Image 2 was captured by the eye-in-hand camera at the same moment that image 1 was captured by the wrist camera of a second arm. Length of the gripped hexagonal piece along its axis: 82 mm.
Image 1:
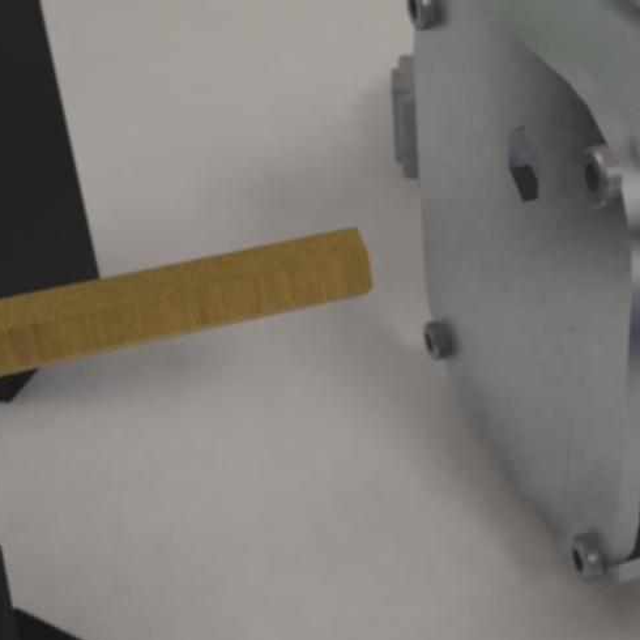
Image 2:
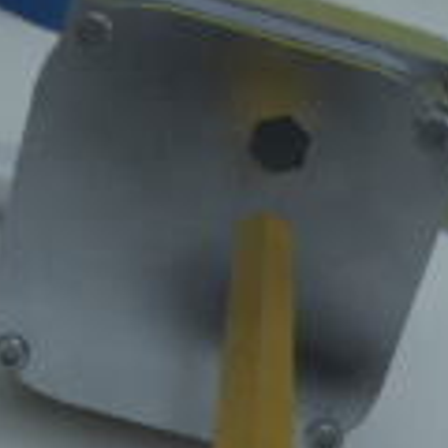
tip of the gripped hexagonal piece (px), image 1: (361, 260)
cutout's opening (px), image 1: (523, 165)
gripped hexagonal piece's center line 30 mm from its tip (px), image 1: (58, 325)
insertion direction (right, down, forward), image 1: [0.91, -0.23, 0.34]
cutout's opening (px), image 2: (279, 145)
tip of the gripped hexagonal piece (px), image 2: (263, 239)
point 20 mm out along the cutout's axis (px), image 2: (279, 189)
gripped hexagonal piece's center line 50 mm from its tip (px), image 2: (252, 434)
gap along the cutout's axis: 1.82 cm
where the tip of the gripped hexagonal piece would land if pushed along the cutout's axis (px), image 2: (264, 194)
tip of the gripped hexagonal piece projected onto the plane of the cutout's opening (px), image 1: (523, 225)
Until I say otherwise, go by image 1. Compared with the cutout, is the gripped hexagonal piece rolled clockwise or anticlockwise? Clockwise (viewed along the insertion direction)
anticlockwise
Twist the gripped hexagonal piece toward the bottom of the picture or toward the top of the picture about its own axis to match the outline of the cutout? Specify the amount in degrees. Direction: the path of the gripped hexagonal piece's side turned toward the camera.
down, 11 degrees
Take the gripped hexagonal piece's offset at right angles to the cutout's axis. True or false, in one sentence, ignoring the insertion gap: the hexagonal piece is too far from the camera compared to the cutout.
True, it is too far from the camera.
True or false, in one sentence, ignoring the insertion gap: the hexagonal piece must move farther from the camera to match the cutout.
False, it must not move farther from the camera.
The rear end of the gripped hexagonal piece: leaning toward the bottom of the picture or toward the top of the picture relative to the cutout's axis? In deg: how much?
0 degrees
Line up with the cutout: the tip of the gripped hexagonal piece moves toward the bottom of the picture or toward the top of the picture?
up
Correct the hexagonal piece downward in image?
No
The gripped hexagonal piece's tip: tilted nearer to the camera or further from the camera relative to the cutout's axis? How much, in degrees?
0 degrees
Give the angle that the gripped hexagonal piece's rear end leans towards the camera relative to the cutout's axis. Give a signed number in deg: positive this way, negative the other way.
0
